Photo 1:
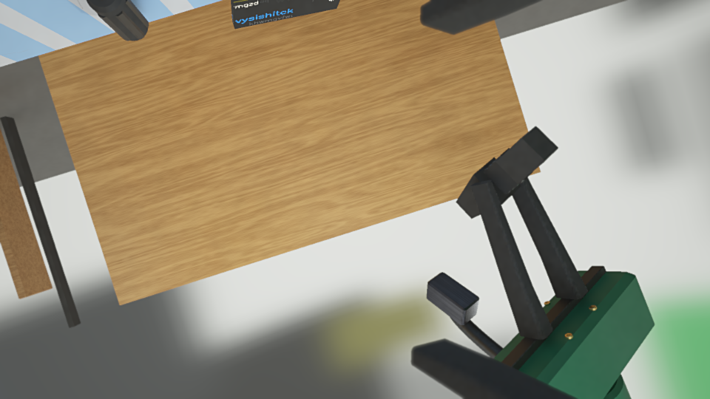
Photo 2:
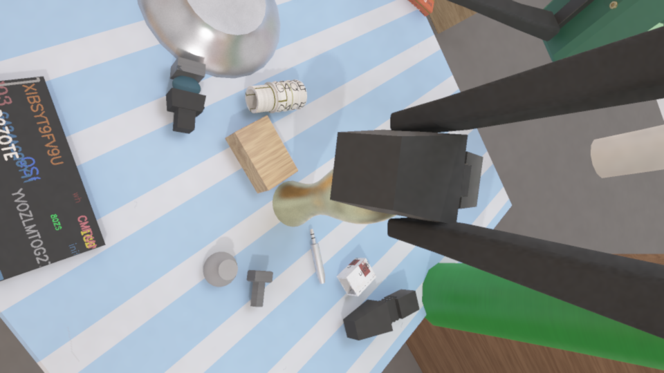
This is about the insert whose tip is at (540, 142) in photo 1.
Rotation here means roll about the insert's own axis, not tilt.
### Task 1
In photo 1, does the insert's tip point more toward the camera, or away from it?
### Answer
Toward
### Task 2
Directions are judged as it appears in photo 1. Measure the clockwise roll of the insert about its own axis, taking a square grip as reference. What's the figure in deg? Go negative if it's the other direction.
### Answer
-5.1
